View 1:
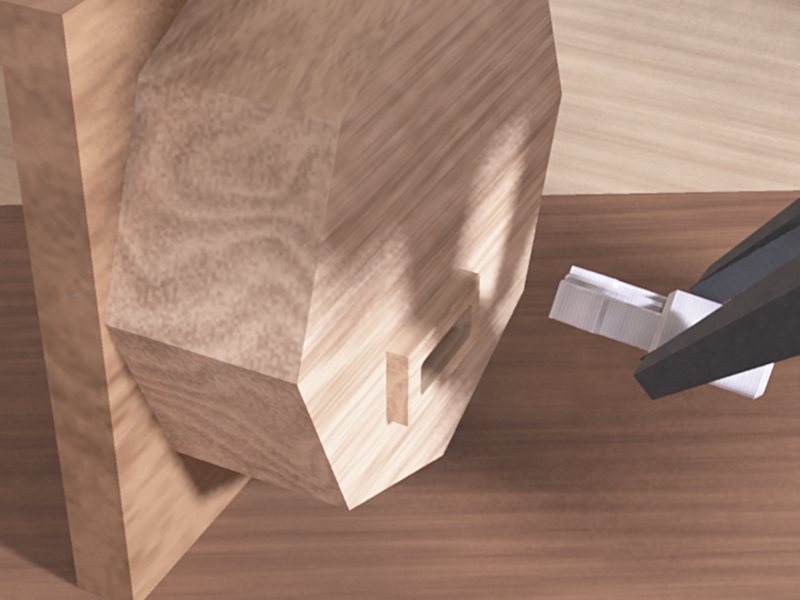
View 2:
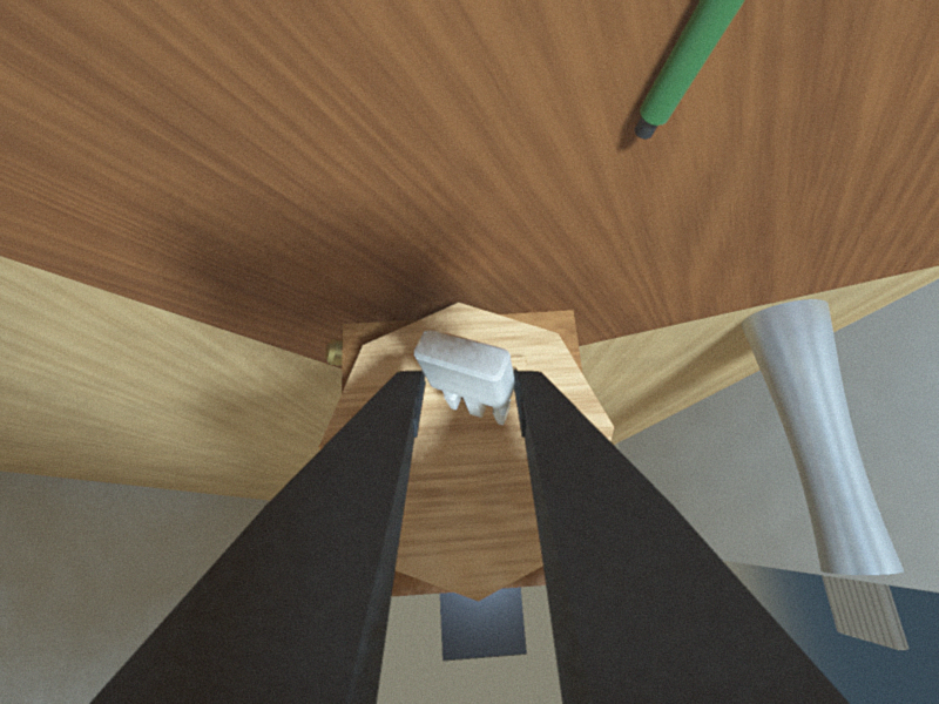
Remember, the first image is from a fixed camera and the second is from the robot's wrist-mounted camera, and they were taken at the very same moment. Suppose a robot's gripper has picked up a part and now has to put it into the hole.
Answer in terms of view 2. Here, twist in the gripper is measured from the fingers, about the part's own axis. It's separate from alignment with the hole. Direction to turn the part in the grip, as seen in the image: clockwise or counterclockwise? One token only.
counterclockwise
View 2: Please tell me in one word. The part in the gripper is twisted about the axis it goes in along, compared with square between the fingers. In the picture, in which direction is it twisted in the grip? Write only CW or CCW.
CW
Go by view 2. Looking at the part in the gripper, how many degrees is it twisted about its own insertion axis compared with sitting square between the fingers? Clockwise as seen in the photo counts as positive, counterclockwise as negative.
22°
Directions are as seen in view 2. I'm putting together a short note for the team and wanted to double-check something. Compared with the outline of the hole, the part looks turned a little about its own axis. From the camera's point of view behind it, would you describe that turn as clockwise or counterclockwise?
Clockwise
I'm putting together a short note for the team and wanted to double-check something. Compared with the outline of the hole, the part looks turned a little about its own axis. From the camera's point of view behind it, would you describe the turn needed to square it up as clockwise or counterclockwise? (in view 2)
Counterclockwise
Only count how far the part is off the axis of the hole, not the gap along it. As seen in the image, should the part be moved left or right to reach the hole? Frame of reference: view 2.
Right
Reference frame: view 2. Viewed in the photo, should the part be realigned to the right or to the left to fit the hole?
Right
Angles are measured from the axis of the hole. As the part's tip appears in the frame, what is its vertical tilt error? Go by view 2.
Tip tilted down
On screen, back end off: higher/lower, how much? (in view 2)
Higher, 10°
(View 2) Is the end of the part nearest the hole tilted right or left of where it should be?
right
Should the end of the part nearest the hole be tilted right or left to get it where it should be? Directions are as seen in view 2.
left
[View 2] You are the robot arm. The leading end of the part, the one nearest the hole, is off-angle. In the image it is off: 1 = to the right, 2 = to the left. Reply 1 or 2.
1
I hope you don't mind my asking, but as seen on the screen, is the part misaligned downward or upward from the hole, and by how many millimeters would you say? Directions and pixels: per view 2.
Downward, 14.5 mm
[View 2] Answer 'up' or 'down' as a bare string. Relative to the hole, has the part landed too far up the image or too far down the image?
down
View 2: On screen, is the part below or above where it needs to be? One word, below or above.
below
